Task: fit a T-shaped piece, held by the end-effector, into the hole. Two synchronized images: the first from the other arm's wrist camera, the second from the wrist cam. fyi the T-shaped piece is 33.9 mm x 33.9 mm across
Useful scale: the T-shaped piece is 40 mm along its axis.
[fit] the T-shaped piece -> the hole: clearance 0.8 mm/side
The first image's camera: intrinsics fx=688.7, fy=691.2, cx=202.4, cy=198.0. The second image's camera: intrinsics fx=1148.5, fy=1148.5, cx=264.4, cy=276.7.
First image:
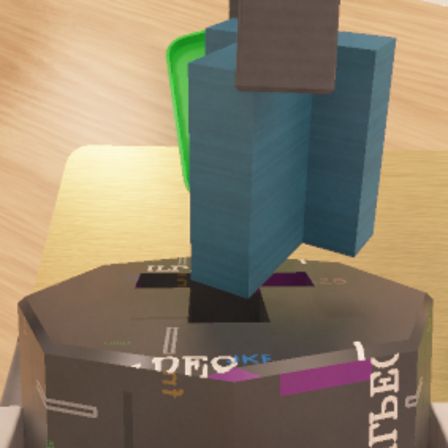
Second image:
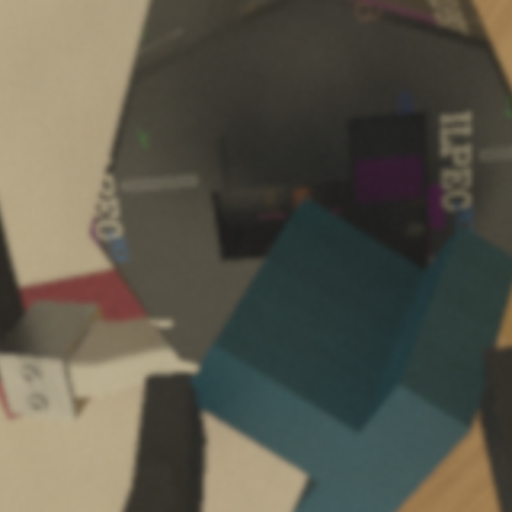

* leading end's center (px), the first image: (262, 248)
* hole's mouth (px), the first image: (225, 294)
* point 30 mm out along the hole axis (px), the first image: (224, 134)
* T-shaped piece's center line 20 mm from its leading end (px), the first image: (265, 154)
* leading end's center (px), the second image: (376, 275)
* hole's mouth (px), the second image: (322, 218)
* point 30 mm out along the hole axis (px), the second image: (330, 321)
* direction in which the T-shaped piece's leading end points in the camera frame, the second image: [0.33, -0.54, 0.78]
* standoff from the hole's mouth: 7 mm
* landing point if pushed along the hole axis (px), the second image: (372, 253)
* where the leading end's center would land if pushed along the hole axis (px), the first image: (262, 283)

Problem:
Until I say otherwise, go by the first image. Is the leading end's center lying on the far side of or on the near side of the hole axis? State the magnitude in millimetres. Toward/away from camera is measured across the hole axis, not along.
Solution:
far side, 8 mm

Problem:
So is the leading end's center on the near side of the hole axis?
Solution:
no

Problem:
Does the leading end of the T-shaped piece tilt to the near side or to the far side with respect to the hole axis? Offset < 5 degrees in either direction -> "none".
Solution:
far side

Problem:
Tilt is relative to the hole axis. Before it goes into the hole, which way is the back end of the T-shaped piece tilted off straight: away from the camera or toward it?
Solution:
The back end is tilted 19° toward the camera.

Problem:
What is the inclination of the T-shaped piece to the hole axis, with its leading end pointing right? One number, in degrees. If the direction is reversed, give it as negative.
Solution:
-1

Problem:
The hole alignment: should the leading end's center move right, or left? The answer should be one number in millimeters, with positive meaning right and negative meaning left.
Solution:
-7

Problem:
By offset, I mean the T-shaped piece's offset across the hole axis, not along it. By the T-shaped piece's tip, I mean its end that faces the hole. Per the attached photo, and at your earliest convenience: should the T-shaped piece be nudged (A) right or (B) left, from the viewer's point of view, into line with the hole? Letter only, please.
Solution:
B

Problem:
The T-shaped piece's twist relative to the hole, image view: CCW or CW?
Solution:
CW

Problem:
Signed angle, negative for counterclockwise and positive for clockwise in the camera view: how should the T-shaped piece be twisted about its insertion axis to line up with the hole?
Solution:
-32°

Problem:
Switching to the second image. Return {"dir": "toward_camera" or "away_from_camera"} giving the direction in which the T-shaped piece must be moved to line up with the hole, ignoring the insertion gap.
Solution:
{"dir": "toward_camera"}

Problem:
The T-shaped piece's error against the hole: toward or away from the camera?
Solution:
Away

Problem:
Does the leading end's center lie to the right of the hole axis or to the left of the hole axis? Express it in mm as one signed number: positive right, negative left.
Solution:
+8

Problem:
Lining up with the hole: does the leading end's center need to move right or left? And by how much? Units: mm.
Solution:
left, 8 mm
